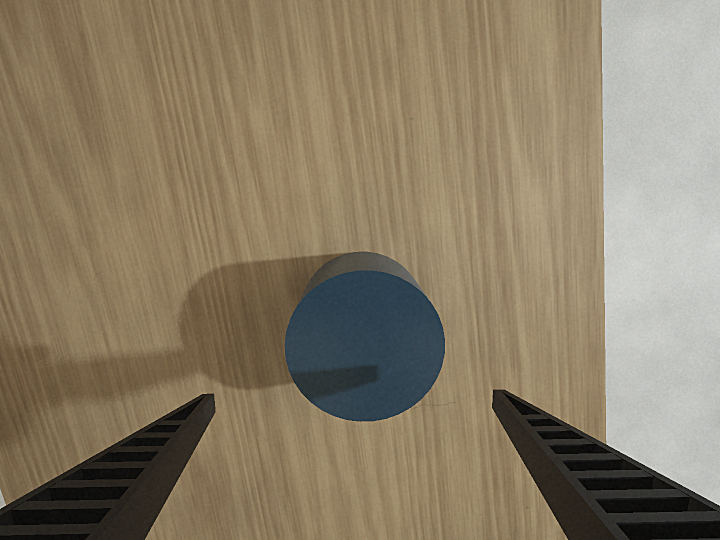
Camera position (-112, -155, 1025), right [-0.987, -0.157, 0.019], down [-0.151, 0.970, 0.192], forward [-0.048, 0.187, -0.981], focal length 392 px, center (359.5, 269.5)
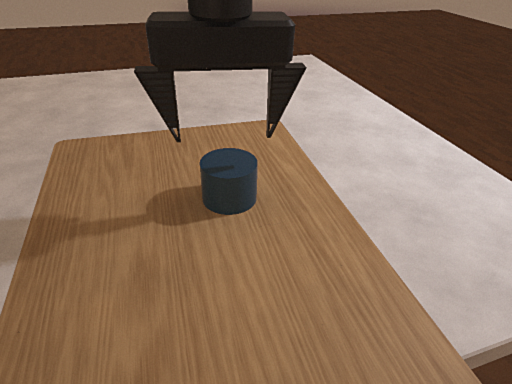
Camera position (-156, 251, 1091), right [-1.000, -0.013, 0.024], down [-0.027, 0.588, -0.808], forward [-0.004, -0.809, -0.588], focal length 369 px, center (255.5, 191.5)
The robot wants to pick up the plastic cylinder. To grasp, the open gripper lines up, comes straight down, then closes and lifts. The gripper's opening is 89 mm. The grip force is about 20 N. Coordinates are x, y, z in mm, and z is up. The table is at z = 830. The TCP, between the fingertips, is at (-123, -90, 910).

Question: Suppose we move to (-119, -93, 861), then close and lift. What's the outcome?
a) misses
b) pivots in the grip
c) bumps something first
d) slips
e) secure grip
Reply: e
